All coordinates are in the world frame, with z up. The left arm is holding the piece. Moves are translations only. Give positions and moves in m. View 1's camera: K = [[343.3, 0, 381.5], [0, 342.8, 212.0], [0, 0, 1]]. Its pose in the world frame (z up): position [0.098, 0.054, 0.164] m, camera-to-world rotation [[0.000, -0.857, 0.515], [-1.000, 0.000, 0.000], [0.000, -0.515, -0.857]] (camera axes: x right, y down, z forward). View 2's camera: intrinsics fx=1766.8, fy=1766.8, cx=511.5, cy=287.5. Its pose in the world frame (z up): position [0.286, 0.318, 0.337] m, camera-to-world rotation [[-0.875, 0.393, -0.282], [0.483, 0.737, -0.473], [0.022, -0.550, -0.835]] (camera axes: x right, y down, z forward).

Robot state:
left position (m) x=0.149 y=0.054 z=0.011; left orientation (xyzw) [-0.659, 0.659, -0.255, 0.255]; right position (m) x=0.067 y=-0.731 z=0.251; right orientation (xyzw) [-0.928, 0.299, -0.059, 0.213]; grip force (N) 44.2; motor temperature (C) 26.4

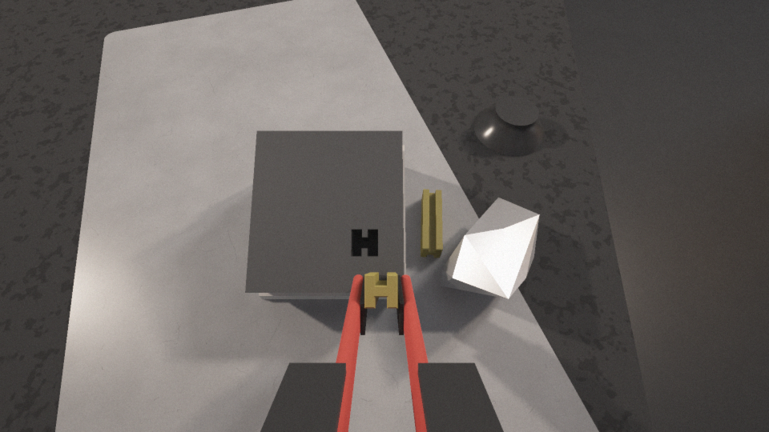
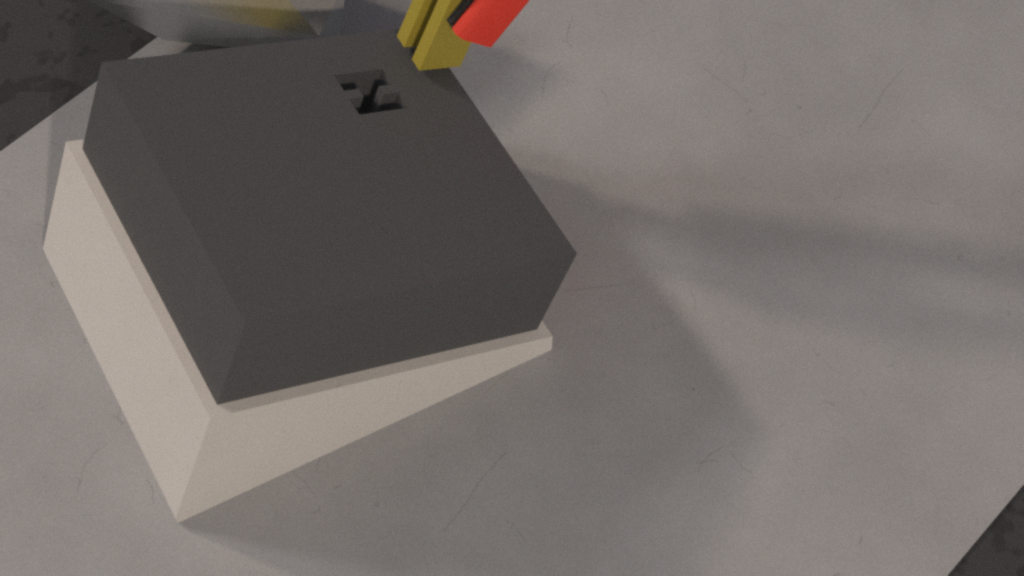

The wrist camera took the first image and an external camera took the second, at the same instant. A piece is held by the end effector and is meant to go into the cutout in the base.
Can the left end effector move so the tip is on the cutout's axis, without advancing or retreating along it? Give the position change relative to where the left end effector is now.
x=0.020 y=0.010 z=0.007

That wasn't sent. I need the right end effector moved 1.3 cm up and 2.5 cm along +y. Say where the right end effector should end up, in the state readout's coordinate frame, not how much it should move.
x=0.067 y=-0.706 z=0.264
